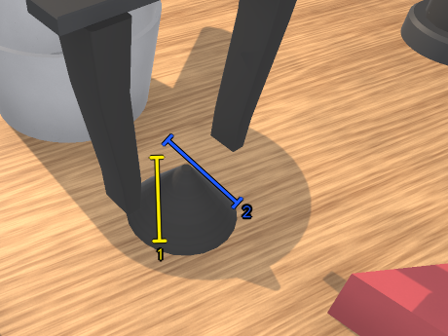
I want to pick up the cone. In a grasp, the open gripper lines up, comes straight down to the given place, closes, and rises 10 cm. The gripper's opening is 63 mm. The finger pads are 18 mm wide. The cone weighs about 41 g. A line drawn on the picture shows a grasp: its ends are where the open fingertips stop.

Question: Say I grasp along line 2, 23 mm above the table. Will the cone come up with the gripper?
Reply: No
